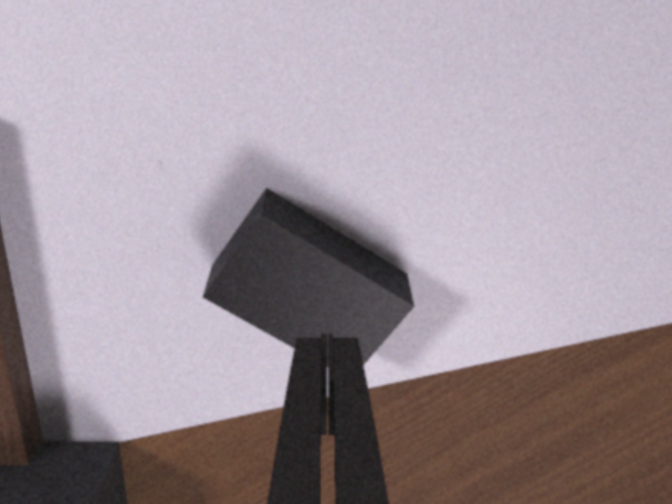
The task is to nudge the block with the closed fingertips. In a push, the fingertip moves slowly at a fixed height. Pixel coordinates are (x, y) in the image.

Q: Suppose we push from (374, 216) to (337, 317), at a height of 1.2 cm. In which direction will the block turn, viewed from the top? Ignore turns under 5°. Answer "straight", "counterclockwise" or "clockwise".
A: clockwise
